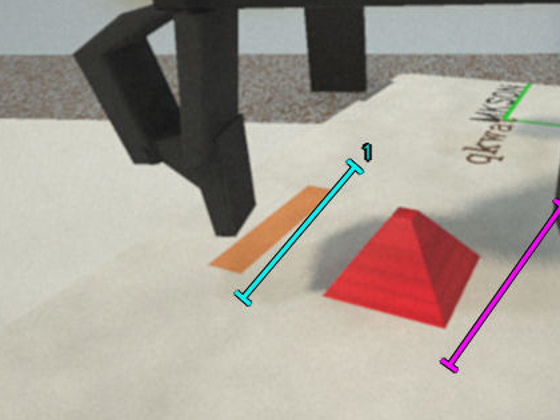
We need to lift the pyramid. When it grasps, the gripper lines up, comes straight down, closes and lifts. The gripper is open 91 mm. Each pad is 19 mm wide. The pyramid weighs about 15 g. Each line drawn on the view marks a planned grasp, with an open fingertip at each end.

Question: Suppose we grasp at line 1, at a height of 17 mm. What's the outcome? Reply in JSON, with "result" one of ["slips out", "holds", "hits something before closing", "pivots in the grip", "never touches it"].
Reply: {"result": "never touches it"}
